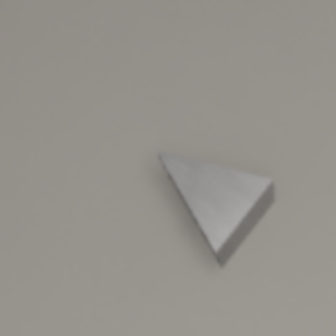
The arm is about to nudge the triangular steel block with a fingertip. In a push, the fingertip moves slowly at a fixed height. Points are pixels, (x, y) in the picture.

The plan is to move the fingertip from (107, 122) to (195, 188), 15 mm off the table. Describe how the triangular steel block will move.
It slides along with almost no turn.

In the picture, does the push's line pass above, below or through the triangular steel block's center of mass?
Through it

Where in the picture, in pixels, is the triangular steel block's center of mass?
(218, 204)

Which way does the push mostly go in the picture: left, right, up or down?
right
